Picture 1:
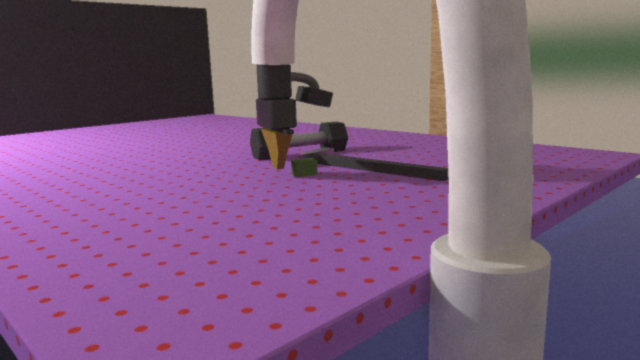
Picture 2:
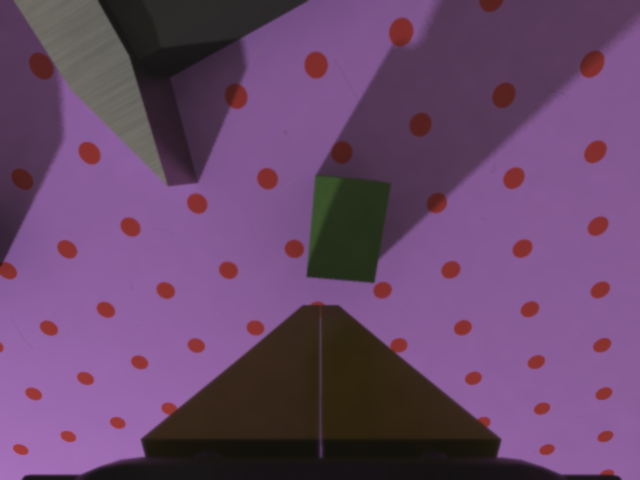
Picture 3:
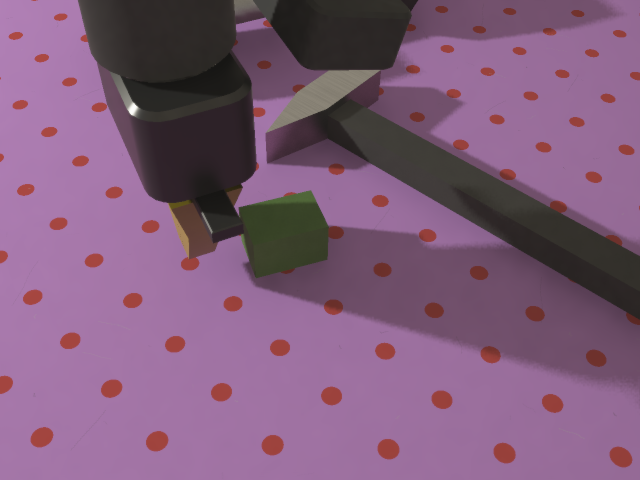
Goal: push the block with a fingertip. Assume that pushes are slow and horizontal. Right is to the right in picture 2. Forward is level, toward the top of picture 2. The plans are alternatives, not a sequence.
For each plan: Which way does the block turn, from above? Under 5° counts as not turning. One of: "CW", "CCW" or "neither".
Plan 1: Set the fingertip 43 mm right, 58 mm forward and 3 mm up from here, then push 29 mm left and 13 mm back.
CCW
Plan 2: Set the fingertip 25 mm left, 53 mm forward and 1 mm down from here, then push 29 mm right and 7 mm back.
CW
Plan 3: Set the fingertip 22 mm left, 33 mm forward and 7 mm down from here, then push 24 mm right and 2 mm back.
CCW
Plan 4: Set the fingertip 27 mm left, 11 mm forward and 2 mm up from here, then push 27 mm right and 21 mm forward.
CCW
